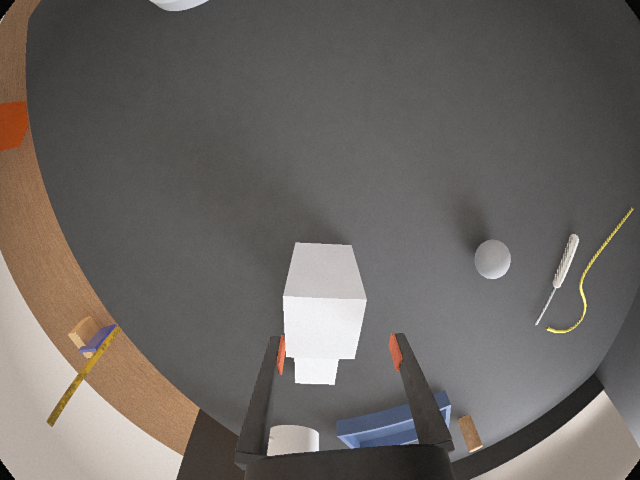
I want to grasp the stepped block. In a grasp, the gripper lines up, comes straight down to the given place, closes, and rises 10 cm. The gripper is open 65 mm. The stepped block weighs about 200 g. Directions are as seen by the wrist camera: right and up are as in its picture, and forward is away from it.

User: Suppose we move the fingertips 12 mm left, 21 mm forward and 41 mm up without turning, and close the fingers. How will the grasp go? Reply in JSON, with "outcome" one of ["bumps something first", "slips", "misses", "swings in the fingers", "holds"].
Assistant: {"outcome": "holds"}

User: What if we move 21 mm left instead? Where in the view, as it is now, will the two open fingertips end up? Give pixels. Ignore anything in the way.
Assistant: (252, 339) and (357, 340)

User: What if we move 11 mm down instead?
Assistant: (285, 357) and (388, 354)

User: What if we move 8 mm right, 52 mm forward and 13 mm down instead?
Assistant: (303, 330) and (381, 328)

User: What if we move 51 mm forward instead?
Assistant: (293, 316) and (373, 315)

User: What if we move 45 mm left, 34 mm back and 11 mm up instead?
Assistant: (190, 339) and (317, 349)

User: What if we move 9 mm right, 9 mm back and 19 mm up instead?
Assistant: (297, 318) and (410, 314)

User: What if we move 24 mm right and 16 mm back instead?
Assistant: (324, 353) and (435, 344)
